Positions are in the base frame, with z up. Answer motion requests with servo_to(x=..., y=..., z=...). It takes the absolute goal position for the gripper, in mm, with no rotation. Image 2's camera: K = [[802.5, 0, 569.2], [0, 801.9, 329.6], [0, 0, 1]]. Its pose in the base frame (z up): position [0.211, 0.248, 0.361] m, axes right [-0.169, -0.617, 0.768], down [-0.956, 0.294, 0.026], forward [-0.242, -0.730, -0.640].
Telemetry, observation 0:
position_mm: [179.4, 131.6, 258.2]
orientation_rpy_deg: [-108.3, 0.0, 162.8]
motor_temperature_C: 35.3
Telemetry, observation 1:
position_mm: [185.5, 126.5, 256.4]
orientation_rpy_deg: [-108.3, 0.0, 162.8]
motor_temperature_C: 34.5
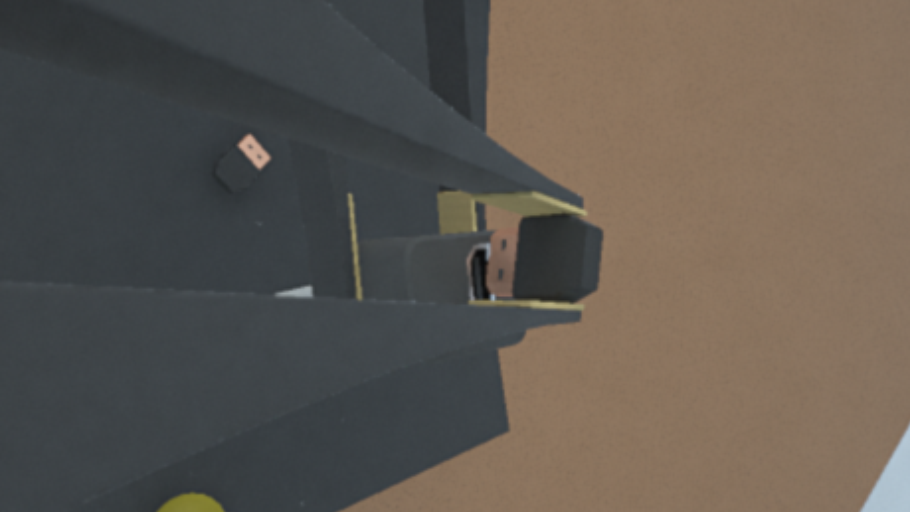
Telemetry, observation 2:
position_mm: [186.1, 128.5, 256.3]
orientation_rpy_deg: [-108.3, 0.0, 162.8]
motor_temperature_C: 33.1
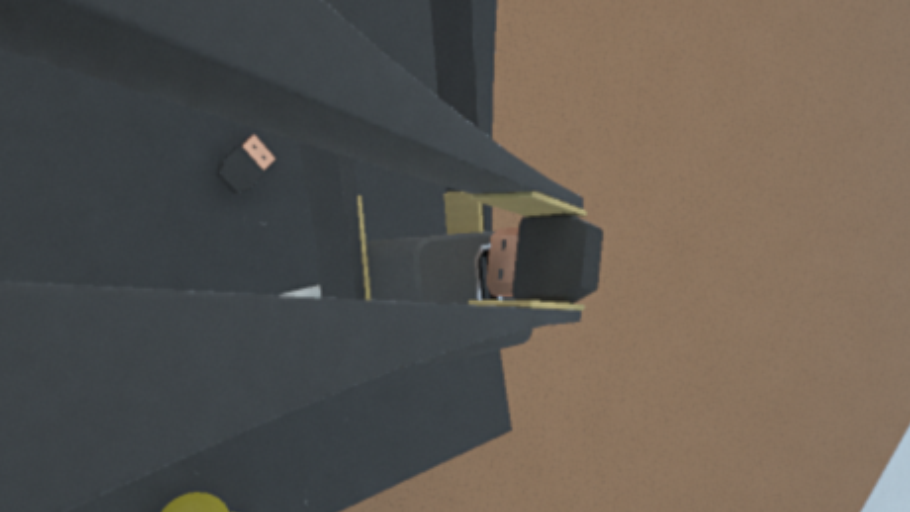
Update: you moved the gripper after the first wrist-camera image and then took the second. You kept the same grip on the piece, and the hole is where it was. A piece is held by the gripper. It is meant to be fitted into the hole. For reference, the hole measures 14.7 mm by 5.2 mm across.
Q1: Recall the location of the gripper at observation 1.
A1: [185.5, 126.5, 256.4]
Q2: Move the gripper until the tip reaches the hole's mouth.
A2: servo_to(x=181.6, y=128.9, z=253.3)
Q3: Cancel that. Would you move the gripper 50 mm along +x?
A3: servo_to(x=236.1, y=128.5, z=256.3)
